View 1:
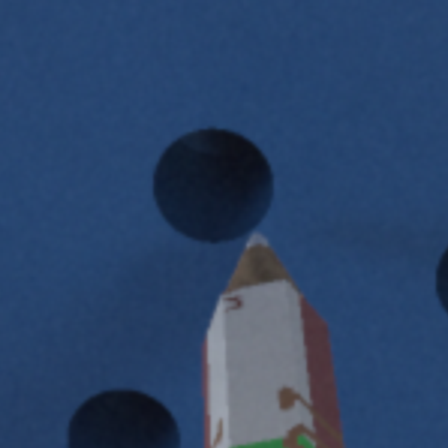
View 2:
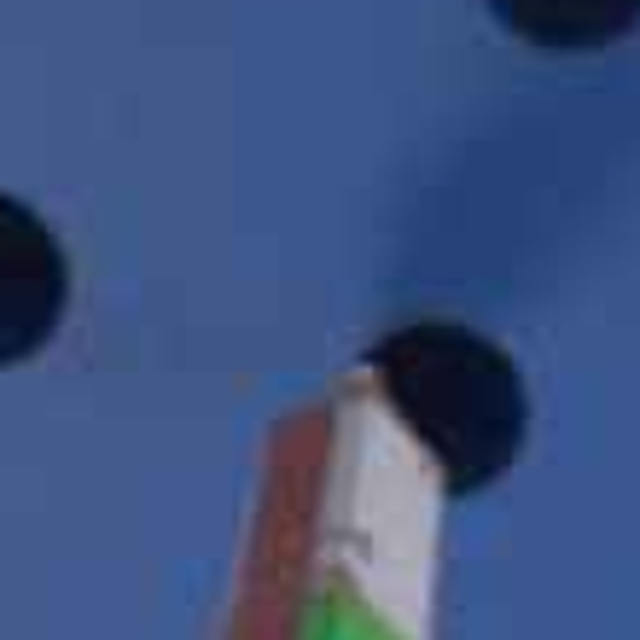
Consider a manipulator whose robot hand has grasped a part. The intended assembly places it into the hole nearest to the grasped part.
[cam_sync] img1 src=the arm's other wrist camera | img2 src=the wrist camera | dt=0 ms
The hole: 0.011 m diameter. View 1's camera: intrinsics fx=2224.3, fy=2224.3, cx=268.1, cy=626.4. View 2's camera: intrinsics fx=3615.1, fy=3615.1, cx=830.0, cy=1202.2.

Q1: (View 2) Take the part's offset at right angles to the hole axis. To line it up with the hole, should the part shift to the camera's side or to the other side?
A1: the other side
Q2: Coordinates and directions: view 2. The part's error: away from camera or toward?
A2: Toward the camera.
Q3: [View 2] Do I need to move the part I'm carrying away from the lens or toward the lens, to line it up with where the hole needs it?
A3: I need to move it away from the lens.
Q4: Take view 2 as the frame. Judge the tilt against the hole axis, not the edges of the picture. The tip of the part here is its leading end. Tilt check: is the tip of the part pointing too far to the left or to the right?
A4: right
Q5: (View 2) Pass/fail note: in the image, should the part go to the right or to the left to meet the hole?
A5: To the right
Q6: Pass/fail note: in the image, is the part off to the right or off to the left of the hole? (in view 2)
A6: Off to the left
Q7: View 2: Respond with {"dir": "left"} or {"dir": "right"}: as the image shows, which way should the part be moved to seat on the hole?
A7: {"dir": "right"}
